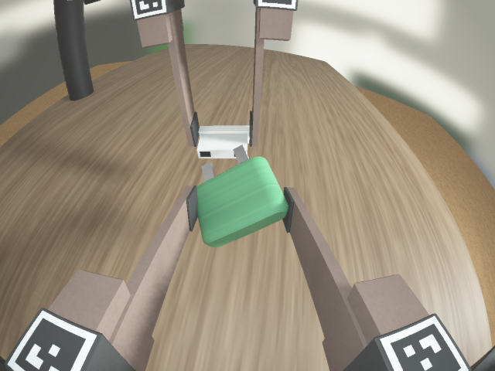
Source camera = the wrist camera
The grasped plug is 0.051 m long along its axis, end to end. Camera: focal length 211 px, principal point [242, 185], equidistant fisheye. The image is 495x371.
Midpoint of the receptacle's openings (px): [222, 154]
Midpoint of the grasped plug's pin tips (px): [222, 156]
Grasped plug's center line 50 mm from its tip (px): [246, 229]
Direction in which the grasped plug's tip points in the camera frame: [-0.27, -0.76, 0.58]
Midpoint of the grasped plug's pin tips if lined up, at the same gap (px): [221, 160]
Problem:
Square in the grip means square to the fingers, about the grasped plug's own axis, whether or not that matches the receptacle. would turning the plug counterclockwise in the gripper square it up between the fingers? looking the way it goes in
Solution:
no
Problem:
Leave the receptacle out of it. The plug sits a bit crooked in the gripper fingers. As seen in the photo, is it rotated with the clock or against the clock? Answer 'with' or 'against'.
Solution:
against
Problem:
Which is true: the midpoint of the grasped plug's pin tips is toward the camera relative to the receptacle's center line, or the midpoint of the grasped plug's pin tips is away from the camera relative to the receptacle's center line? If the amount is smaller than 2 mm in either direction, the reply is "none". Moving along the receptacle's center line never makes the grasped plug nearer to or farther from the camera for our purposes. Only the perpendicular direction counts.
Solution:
Toward
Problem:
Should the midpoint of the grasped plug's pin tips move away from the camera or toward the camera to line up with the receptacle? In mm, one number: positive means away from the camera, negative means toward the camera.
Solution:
3.6
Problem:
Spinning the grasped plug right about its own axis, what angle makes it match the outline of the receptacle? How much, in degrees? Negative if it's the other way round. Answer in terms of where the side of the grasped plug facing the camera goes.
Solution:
23.2
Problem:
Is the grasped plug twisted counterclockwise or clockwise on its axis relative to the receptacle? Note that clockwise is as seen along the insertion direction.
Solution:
Counterclockwise
